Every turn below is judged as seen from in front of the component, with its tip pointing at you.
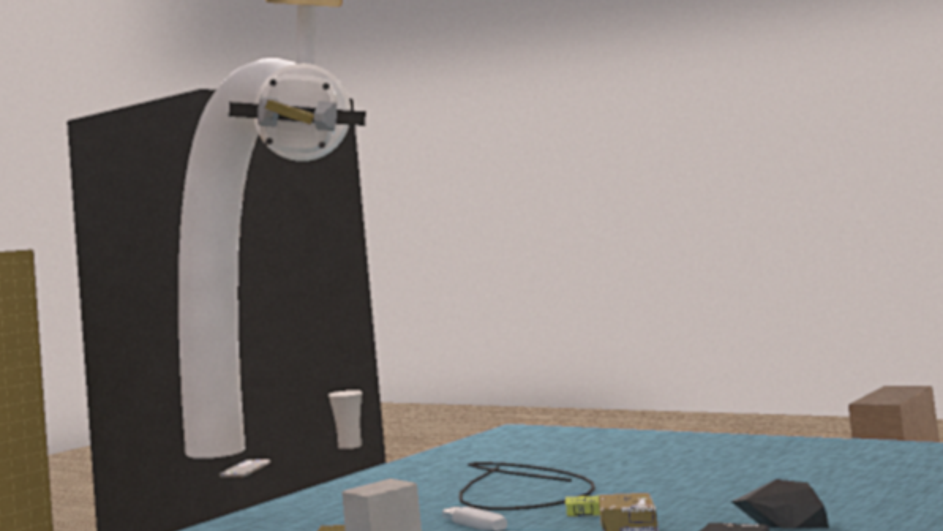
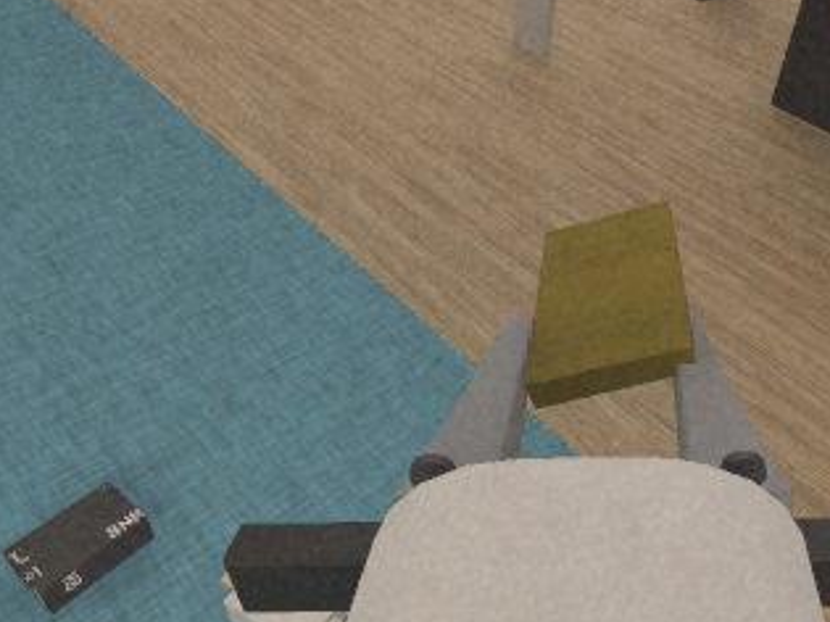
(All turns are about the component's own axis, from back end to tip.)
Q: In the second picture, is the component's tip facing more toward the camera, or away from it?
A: away
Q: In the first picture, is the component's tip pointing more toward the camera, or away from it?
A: toward
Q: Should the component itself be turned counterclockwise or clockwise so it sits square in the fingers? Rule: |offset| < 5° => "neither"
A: counterclockwise
